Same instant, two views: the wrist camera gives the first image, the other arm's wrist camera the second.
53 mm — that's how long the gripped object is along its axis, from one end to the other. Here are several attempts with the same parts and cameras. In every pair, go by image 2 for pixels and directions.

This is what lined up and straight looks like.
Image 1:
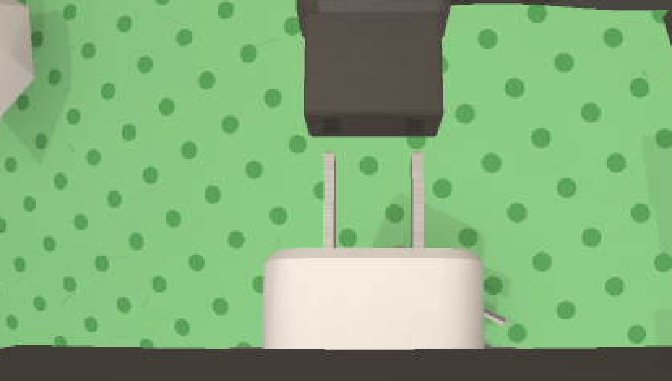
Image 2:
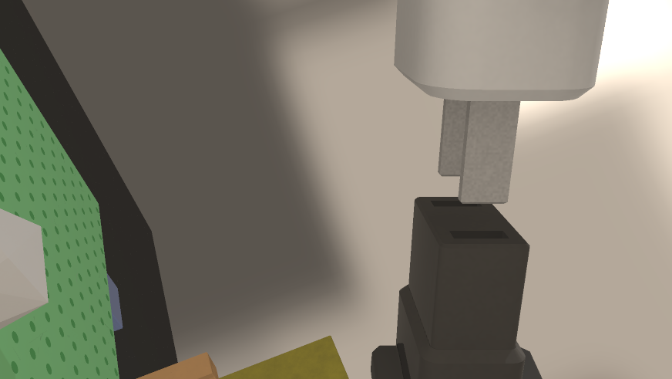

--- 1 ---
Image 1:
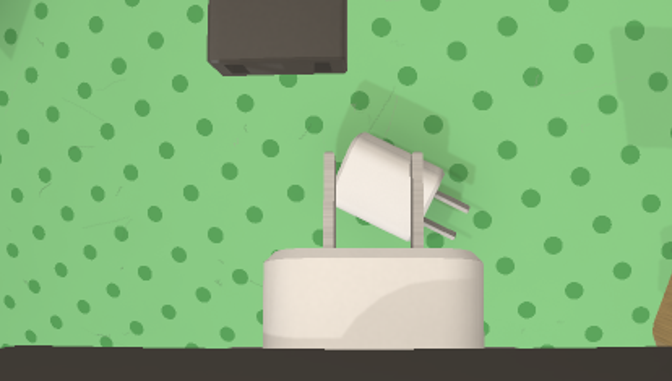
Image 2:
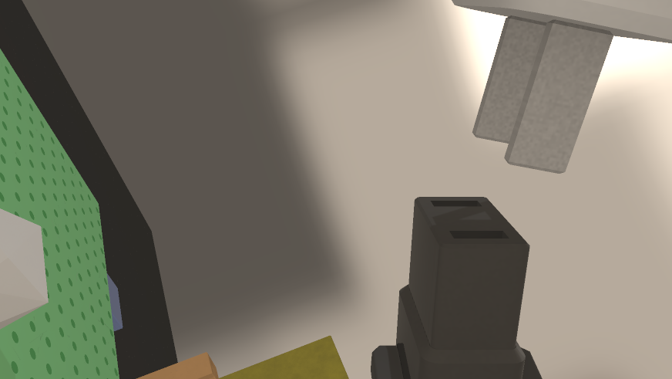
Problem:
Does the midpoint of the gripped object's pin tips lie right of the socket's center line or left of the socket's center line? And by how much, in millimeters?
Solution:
Right, 4.9 mm

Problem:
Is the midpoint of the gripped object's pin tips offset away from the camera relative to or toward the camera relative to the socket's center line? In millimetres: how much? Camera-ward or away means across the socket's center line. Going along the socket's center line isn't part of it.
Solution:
Toward, 13.1 mm

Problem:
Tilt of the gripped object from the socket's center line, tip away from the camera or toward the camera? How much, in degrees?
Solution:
Toward, 4°

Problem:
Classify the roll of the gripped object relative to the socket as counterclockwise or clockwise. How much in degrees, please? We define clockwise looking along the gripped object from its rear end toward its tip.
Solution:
0°
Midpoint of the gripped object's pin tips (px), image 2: (513, 153)
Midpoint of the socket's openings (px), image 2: (466, 218)
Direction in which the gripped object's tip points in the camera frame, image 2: [-0.19, 0.92, 0.33]

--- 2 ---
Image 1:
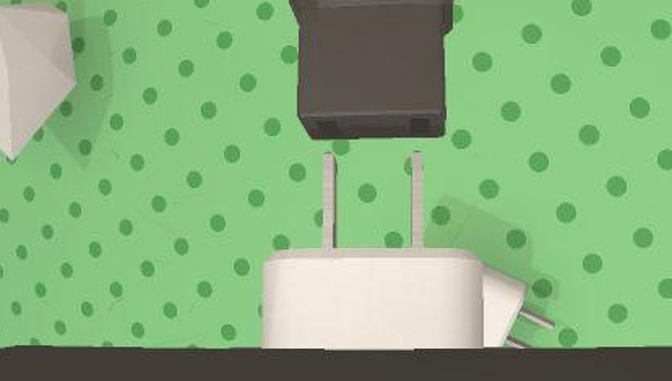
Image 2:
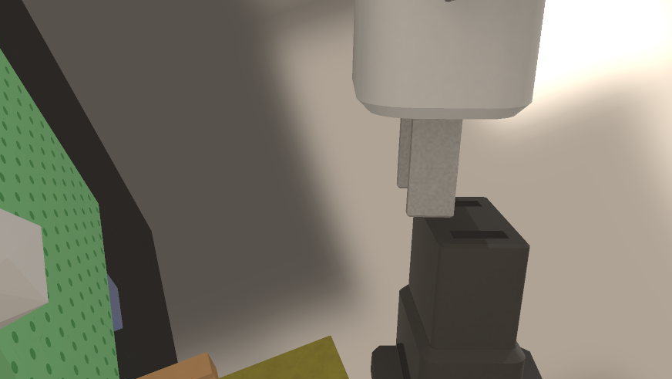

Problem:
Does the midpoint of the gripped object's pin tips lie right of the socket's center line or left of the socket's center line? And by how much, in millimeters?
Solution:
Left, 6.5 mm

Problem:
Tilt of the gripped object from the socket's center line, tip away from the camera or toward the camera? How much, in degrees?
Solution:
0°

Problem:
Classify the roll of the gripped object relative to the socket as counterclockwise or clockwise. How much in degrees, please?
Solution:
Clockwise, 3°
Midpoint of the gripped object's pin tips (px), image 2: (422, 201)
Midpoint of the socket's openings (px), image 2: (466, 218)
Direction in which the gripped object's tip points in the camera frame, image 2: [0.00, 0.94, 0.34]
